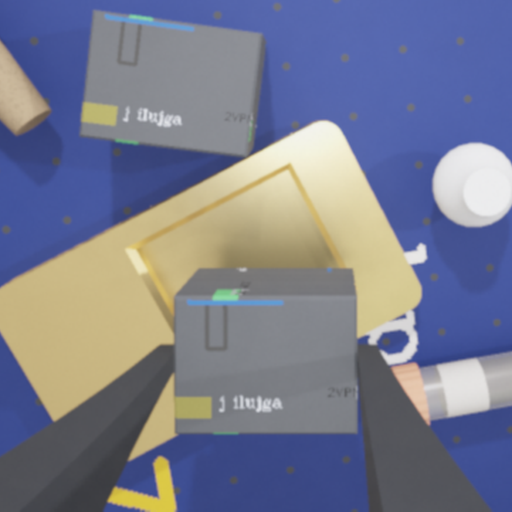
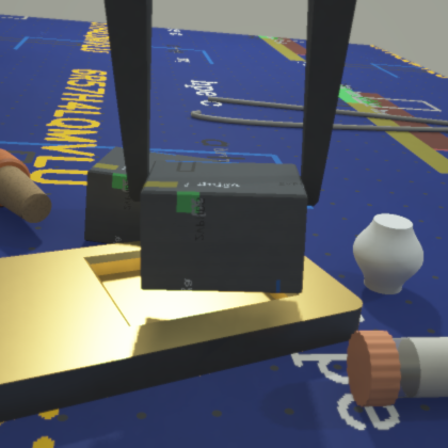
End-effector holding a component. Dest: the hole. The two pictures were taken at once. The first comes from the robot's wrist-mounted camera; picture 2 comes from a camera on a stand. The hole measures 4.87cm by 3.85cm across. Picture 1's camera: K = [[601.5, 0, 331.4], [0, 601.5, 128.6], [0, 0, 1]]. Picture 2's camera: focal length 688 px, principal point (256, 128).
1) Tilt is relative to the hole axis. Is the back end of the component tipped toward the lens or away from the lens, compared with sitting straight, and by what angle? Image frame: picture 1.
Toward the lens, 2°
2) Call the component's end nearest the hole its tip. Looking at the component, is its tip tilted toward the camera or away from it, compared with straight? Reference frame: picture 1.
away
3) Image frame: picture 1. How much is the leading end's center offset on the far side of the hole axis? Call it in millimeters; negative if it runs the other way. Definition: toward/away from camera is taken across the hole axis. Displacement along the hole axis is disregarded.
+11
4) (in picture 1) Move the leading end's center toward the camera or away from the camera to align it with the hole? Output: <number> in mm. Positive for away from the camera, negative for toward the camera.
-11
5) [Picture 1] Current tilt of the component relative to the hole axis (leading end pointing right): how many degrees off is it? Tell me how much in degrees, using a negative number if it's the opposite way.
+4
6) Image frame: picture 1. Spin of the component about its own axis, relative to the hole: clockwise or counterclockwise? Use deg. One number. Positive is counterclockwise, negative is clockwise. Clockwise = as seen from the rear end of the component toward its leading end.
-28
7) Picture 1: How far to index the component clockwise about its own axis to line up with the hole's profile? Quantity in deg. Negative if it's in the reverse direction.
-28
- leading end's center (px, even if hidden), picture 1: (276, 325)
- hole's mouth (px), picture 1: (243, 269)
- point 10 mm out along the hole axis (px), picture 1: (240, 280)
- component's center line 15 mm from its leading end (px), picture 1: (270, 346)
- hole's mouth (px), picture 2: (188, 275)
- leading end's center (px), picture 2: (222, 268)
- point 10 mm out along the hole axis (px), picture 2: (191, 245)
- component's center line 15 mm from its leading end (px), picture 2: (223, 217)
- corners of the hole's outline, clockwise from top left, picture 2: (90, 258), (231, 240), (291, 293), (133, 322)
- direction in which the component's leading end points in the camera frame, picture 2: [-0.04, 0.98, 0.20]
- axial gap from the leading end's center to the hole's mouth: 10 mm
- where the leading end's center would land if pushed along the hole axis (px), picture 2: (219, 299)
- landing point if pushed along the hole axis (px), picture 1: (276, 312)
